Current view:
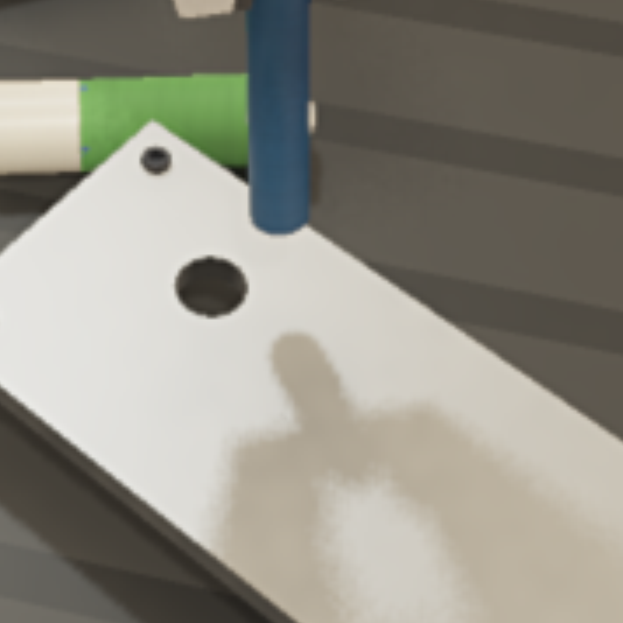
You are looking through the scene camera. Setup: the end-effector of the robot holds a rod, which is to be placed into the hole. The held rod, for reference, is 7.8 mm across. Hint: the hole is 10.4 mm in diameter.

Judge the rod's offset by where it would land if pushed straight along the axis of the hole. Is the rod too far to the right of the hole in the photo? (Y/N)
Y
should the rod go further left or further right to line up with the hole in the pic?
further left
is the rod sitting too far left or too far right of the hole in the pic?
too far right
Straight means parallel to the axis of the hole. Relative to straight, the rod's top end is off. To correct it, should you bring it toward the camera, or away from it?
toward
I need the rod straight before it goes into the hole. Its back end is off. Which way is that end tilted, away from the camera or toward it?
Away from the camera.
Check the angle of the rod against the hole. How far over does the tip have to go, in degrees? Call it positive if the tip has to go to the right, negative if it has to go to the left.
-4°
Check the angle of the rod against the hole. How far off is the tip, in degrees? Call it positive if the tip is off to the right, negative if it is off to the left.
+4°
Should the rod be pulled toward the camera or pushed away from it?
pushed
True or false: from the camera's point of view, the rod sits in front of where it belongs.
True
